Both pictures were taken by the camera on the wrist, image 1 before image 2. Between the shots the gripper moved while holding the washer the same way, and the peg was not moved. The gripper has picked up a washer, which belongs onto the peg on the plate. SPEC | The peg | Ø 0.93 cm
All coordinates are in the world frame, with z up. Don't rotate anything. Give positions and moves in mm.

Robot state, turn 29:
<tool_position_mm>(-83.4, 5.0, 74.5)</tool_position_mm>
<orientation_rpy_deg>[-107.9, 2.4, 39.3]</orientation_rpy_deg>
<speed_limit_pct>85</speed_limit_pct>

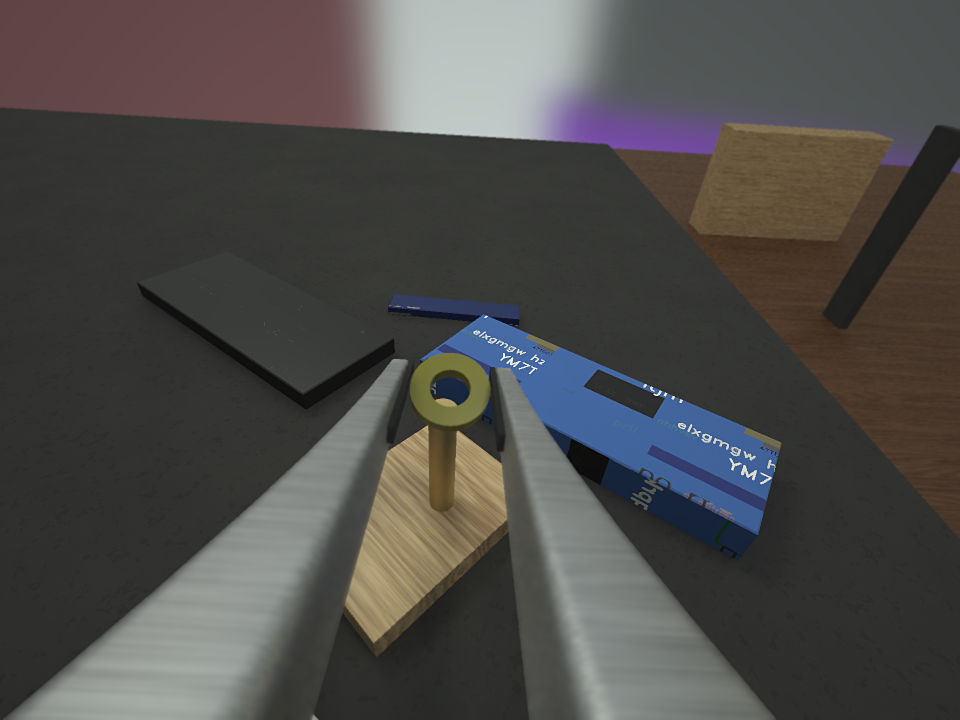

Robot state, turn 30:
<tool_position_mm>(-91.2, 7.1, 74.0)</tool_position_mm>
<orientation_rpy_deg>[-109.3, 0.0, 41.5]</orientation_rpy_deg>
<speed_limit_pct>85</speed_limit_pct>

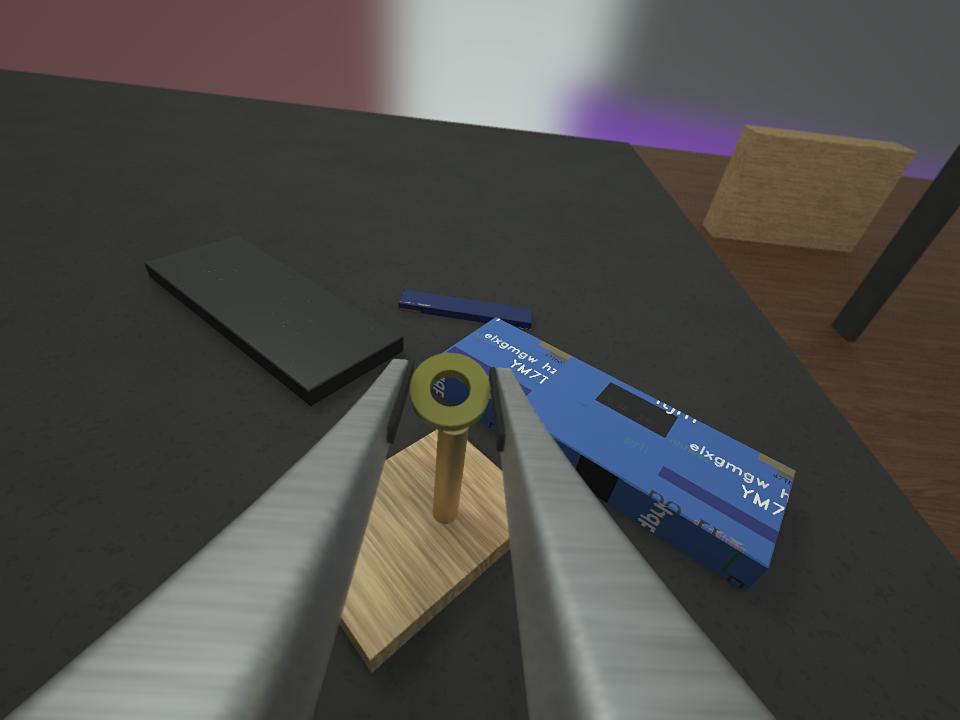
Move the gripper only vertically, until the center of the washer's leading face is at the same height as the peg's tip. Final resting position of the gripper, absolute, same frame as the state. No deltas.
(-91.2, 7.1, 61.4)

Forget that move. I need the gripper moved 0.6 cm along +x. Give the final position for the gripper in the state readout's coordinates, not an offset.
(-85.2, 7.1, 74.0)

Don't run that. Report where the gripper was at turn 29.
(-83.4, 5.0, 74.5)

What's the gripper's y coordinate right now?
7.1
